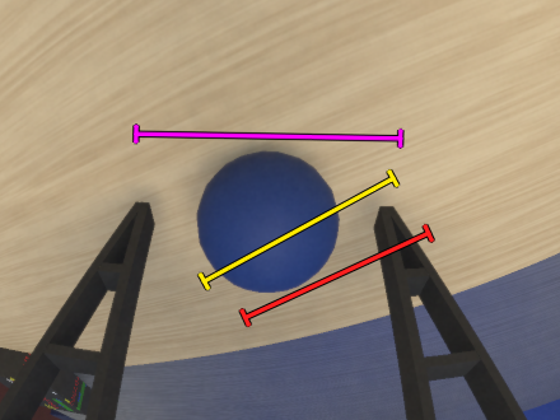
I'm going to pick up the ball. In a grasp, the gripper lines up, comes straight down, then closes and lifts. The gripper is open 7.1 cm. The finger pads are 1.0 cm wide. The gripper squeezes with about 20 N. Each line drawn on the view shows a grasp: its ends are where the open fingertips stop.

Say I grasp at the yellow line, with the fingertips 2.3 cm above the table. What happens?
It's held firmly, and lifts cleanly.
